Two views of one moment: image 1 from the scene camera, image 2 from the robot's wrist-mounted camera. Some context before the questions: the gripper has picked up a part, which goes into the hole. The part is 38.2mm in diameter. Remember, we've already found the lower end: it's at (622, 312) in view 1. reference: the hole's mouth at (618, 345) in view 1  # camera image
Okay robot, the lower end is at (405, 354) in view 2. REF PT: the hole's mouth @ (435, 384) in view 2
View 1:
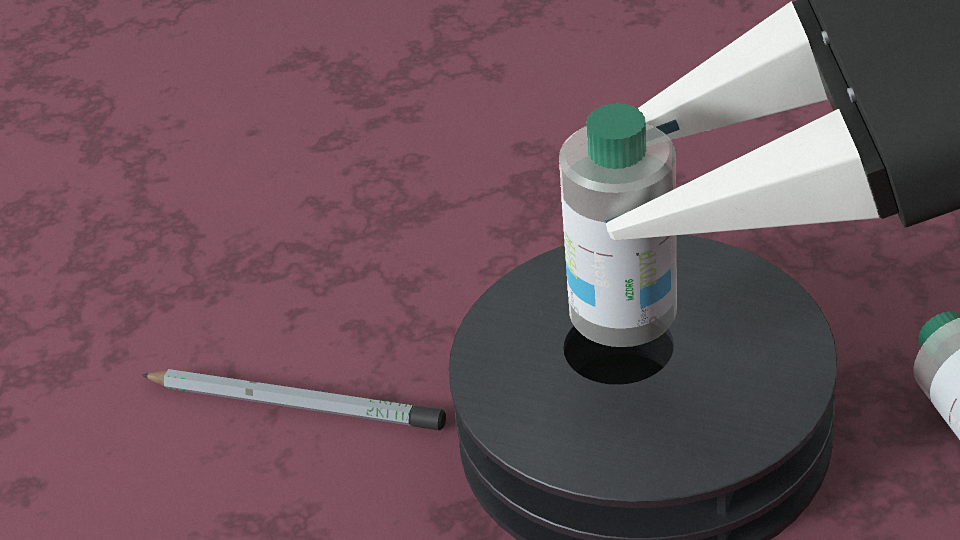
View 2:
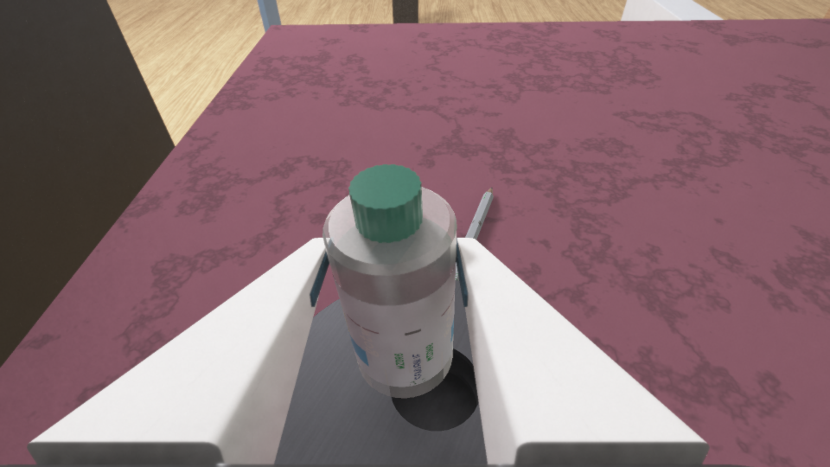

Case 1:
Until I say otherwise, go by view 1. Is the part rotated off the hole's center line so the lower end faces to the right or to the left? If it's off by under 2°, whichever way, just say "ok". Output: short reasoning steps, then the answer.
Lower end at (622, 312)
50 mm back along its center line: (619, 206)
If it were straight, that would be at (616, 203)
The difference has a component of 2.0 px to the right
At about 2.98 px/mm, that's 2.0 / 2.98 = 0.7 mm
Its back end leans asin(0.7 / 50) = 1° that way, so its lower end points to the left
So: ok

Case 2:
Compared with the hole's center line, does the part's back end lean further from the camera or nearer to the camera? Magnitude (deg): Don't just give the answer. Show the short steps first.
Lower end at (622, 312)
50 mm back along its center line: (619, 206)
If it were straight, that would be at (616, 203)
The difference has a component of 3.0 px nearer to the camera
At about 1.85 px/mm, that's 3.0 / 1.85 = 1.6 mm
Its back end leans asin(1.6 / 50) = 2° that way, so its lower end points further from the camera
So: 2° nearer

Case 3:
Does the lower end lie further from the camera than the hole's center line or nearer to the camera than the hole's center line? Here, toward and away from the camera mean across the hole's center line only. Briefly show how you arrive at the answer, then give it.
View 1: lower end at (622, 312), hole at (618, 345)
View 2: lower end at (405, 354), hole at (435, 384)
Let g be the gap along the axis, d the offset away from view 1's camera, and s the offset to the right in view 1
s ≈ 2.3 mm
In view 1 it looks 11.6 mm out along the axis: 0.73 g + 0.69 d = 11.6
In view 2 it looks -12.5 mm across the axis (right is positive): 1.0 d - 0.02 s = -12.5
Solving: g = 27.7 mm, d = -12.5 mm
So: Nearer

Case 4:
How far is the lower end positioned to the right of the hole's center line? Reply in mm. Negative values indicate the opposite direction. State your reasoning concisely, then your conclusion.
Lower end at (622, 312), hole at (618, 345)
Gap along the axis ≈ 27.8 mm
Pushed straight in, it lands at (626, 368)
Its miss has a component of 6.3 px to the right
Scale that way ≈ 2.71 px/mm
Offset = 6.3 / 2.71 = 2.3 mm
So: 2.3
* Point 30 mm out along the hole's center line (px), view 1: (614, 285)
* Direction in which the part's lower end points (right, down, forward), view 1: [0.08, 0.74, 0.67]
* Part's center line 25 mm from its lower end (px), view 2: (401, 318)
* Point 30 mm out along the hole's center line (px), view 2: (436, 348)
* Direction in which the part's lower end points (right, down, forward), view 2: [0.05, 0.72, 0.70]
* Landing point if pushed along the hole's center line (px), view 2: (407, 386)
